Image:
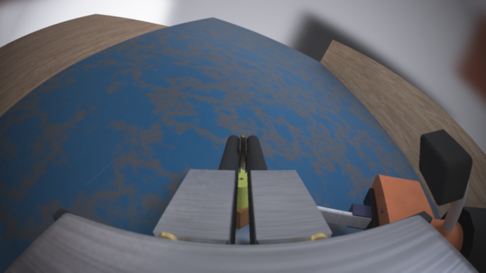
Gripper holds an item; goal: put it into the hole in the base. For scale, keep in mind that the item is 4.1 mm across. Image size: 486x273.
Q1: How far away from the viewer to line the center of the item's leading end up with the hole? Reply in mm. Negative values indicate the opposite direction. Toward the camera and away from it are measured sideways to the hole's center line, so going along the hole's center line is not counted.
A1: 1
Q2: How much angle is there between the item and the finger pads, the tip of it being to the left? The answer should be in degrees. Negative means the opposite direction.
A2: 0.6
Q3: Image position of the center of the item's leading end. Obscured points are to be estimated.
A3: (242, 167)
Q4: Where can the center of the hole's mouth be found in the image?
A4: (241, 178)
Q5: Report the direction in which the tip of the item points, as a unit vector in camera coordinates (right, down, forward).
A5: [-0.02, 0.96, 0.28]
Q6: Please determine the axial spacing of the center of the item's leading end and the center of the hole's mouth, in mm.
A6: 13 mm
